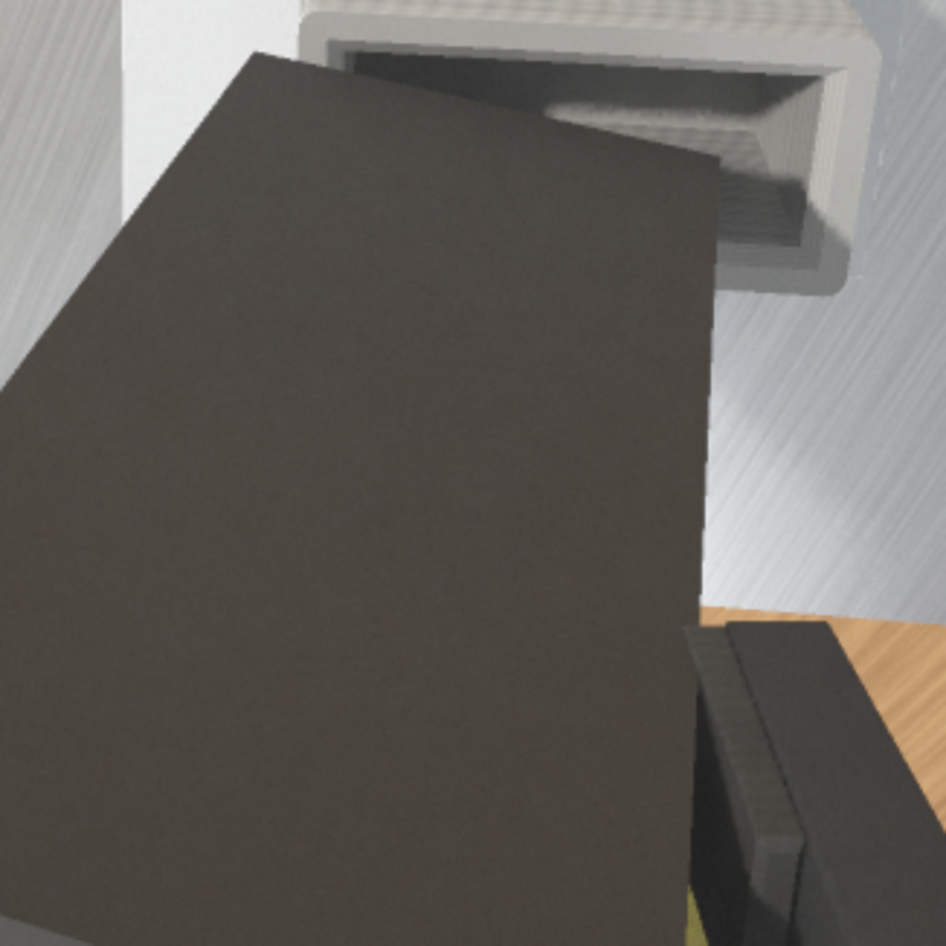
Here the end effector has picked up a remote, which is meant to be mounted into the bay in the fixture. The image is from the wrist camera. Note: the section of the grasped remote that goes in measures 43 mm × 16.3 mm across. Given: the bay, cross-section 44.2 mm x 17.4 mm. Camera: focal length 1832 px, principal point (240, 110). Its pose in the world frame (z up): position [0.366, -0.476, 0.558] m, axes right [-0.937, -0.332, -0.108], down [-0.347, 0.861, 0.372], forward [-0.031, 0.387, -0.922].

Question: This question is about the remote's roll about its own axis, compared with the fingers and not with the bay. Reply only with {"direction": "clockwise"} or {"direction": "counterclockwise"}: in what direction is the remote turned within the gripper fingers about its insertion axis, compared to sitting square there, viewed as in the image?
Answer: {"direction": "clockwise"}
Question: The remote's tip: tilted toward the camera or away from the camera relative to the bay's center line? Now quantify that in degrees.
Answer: away, 1°
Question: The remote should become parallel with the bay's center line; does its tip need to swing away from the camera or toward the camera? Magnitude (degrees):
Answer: toward, 1°
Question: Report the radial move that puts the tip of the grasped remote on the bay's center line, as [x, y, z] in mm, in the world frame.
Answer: [-9.1, -4.4, 0.0]
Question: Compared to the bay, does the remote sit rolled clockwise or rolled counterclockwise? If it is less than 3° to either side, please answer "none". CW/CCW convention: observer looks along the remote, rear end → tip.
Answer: clockwise
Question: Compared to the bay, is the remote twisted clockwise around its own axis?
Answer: yes
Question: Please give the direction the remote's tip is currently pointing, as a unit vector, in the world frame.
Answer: [-0.14, -0.04, -0.99]
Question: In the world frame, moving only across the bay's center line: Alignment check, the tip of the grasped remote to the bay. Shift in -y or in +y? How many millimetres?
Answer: -y, 4.4 mm
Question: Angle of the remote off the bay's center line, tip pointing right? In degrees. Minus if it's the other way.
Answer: 8
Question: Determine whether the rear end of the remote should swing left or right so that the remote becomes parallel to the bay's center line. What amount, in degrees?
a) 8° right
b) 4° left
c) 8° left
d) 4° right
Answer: a
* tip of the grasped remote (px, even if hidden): (467, 176)
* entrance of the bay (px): (575, 156)
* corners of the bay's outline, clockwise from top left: (343, 56), (829, 82), (803, 254), (336, 225)
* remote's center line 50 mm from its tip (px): (364, 462)
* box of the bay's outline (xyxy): [336, 56, 829, 254]
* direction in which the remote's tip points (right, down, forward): [0.25, -0.36, 0.90]
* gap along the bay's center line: 3.4 mm
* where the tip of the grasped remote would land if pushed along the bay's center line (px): (467, 162)
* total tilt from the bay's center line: 8°
